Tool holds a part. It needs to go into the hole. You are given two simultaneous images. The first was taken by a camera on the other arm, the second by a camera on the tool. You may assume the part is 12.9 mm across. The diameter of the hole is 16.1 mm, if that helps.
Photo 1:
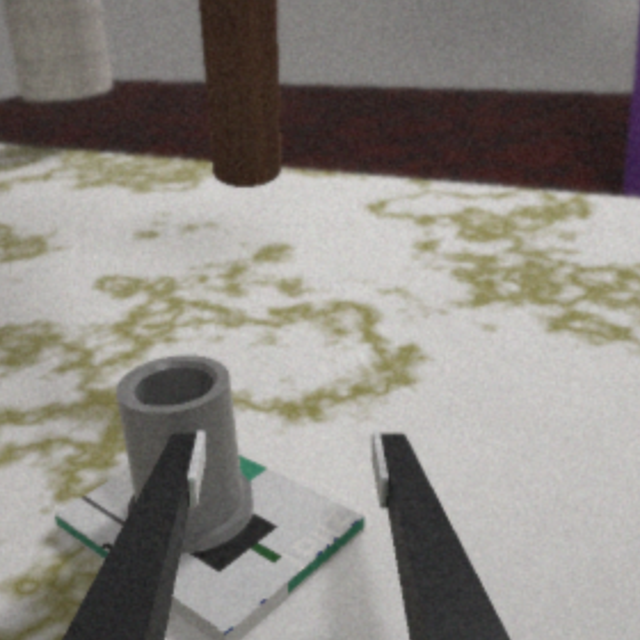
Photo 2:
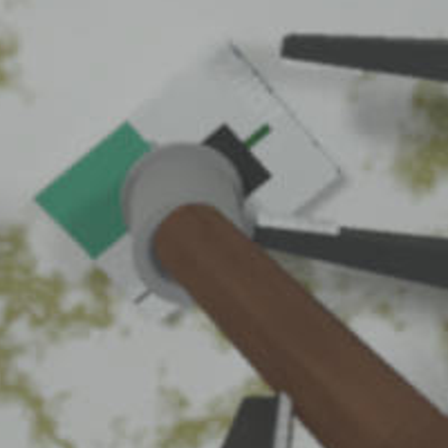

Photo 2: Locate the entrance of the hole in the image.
[191, 252]
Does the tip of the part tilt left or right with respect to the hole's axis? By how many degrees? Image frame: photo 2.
14.9° left
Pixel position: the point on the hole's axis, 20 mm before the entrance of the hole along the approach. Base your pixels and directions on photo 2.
[197, 293]
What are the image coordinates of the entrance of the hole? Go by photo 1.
[173, 382]
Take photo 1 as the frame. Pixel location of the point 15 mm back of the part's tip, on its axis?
[243, 95]
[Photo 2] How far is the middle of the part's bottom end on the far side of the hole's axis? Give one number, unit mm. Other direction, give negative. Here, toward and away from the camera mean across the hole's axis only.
-19.3
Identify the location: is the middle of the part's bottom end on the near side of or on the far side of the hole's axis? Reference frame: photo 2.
near side
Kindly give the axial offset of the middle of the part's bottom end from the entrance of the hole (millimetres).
41.7
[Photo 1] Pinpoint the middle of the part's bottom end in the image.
[247, 169]
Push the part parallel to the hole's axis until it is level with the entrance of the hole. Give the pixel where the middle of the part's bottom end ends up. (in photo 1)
[265, 365]
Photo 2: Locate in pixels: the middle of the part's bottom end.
[192, 239]
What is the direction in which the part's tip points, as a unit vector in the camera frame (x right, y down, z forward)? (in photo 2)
[-0.44, -0.27, 0.85]
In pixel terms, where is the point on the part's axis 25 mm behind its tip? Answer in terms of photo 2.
[247, 294]
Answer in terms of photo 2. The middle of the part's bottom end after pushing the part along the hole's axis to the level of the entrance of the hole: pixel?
[179, 161]
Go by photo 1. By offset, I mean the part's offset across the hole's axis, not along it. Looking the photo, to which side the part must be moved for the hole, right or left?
Left
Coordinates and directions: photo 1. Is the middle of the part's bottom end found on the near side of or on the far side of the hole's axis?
far side
